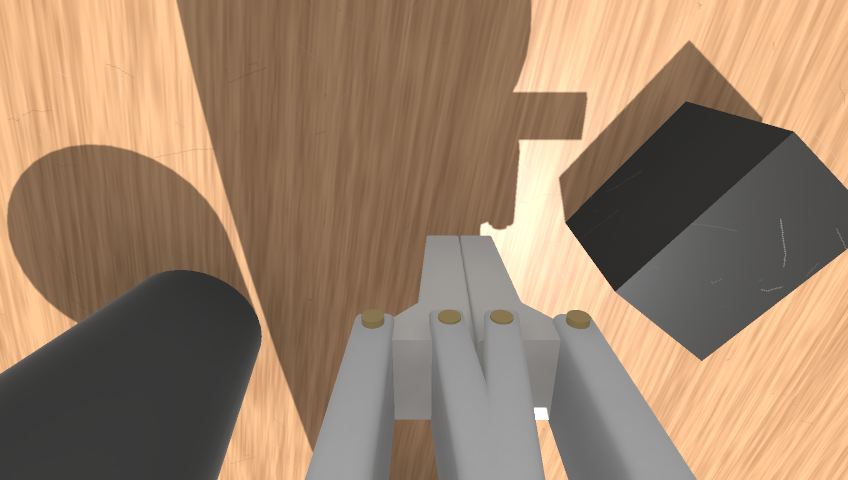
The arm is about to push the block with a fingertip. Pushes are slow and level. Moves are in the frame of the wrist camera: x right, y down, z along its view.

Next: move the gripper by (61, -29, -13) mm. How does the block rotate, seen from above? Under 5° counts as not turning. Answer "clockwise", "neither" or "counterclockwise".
clockwise
